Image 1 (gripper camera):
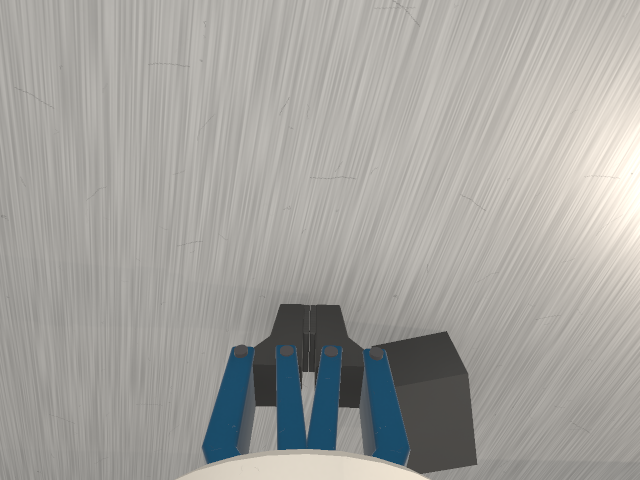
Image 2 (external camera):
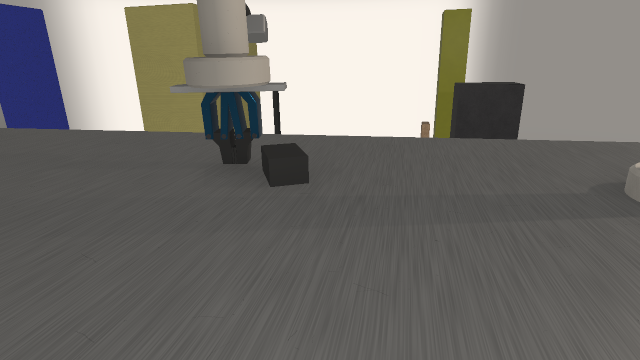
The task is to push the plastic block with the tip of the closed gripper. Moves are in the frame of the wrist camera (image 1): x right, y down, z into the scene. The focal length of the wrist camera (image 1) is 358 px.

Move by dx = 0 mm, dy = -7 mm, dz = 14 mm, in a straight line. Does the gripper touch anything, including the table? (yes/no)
yes

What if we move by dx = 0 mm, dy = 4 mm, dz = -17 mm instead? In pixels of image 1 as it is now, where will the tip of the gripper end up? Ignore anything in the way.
[308, 346]
